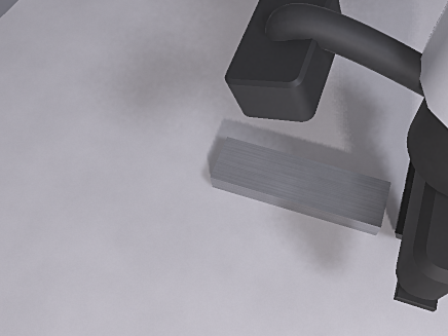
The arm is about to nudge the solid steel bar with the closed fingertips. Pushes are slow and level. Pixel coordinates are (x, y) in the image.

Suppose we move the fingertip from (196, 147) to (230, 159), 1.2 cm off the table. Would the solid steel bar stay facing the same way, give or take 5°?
Yes.
